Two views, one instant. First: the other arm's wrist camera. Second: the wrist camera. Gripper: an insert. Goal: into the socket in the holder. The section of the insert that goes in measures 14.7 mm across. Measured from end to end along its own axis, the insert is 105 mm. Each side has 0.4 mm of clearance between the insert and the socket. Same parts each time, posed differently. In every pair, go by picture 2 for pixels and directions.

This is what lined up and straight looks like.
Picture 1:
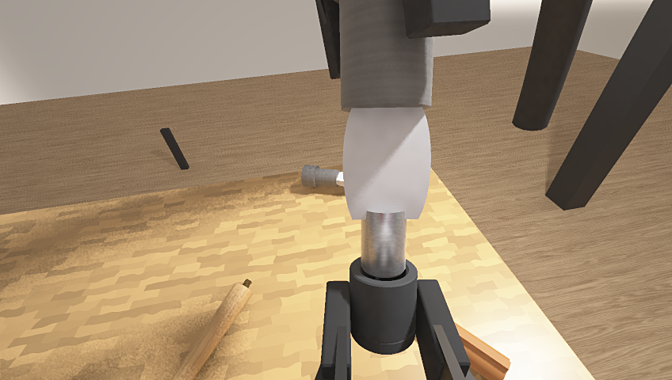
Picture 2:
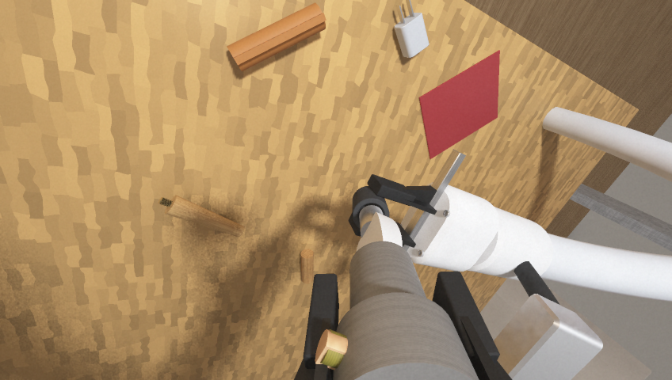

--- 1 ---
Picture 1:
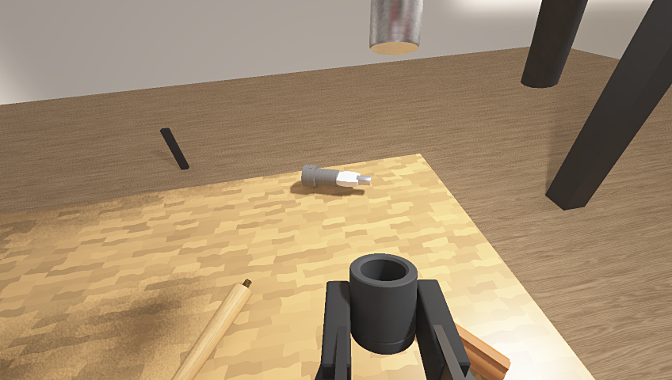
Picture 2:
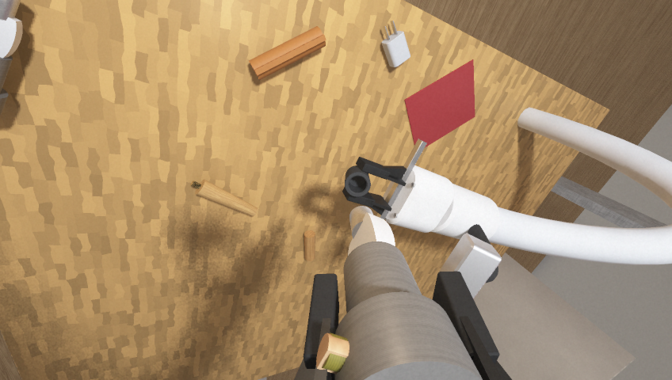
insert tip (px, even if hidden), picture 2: [361, 216]
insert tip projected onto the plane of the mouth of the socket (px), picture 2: [357, 181]
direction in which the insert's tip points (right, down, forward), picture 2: [-0.05, -0.32, 0.95]

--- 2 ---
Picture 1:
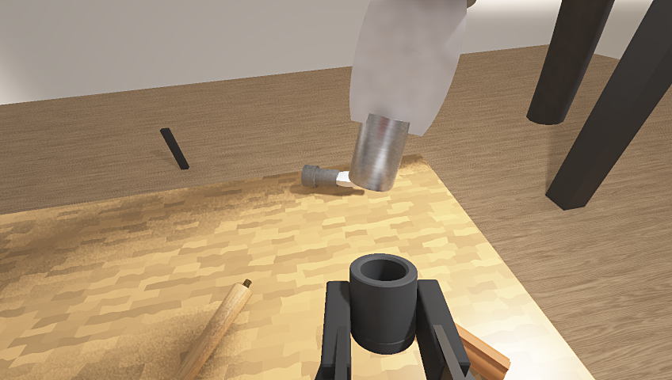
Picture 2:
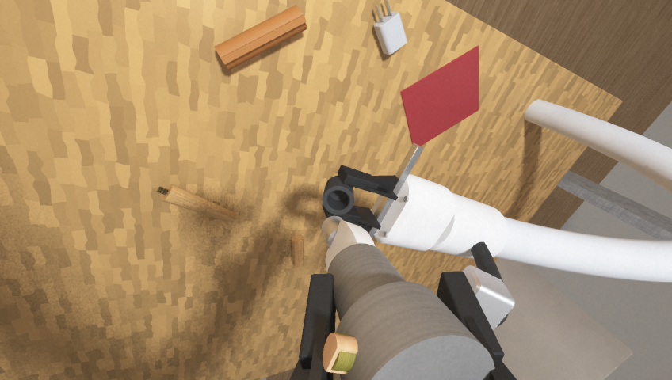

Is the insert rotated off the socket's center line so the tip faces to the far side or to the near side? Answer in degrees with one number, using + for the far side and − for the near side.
9

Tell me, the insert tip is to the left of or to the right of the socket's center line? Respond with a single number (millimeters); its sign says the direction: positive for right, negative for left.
-1.5
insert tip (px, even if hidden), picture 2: [333, 226]
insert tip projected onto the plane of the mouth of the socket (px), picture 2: [335, 206]
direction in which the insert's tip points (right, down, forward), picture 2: [-0.24, -0.22, 0.94]
